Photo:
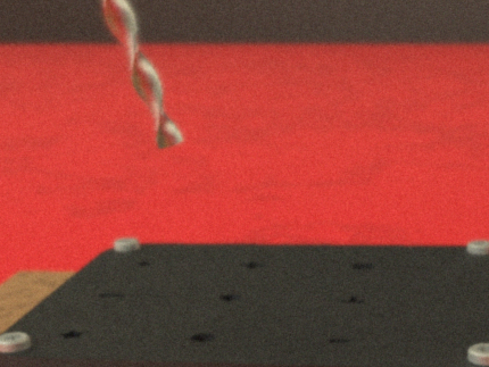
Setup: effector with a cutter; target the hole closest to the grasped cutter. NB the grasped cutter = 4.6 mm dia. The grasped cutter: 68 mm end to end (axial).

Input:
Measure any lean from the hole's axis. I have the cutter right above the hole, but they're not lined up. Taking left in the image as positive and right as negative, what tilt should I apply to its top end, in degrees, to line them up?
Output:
-17°
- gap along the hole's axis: 36.5 mm
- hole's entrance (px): (203, 337)
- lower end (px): (170, 144)
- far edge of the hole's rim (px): (202, 333)
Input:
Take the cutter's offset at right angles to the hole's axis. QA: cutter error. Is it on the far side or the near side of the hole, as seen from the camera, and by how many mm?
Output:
Near side, 2.0 mm
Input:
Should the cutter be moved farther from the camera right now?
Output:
Yes
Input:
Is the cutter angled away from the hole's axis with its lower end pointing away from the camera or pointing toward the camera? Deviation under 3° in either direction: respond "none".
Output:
away
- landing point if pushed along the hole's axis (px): (183, 342)
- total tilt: 23°
